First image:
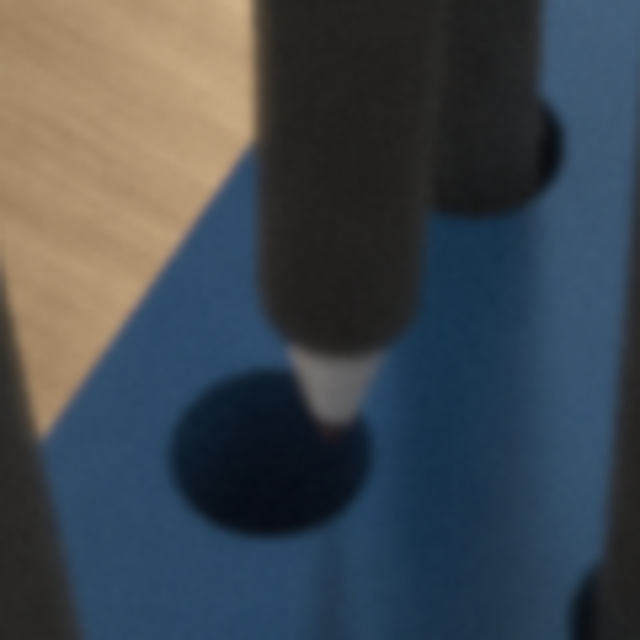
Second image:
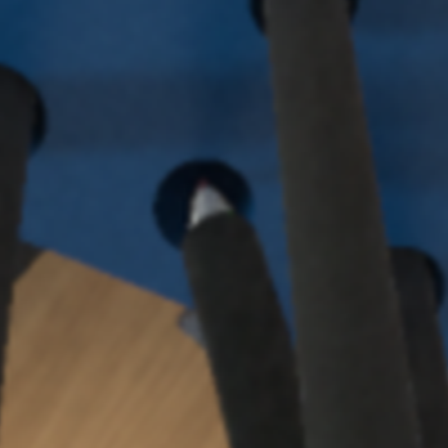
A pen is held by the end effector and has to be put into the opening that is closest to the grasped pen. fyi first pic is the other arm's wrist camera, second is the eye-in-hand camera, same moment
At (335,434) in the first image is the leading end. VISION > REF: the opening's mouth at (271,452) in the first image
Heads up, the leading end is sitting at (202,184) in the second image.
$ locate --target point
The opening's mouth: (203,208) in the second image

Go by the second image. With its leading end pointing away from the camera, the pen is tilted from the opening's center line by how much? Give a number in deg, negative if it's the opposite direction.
3
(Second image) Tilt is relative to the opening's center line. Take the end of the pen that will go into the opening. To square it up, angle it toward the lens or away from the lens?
Toward the lens
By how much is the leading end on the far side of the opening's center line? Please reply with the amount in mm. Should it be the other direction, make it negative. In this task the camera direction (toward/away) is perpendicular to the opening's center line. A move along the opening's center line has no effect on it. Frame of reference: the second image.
-3.3
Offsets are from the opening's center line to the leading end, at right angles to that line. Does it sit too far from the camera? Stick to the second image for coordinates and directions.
No.
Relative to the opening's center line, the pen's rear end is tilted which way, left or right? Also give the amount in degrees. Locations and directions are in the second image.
right, 6°
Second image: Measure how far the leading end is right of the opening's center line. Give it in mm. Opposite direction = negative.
-0.1
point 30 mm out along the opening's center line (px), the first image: (233,74)
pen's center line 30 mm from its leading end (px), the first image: (345,112)
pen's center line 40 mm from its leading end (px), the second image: (258,380)
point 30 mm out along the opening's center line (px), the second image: (208,366)
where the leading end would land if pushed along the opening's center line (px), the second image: (202,176)
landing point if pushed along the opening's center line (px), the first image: (336,452)
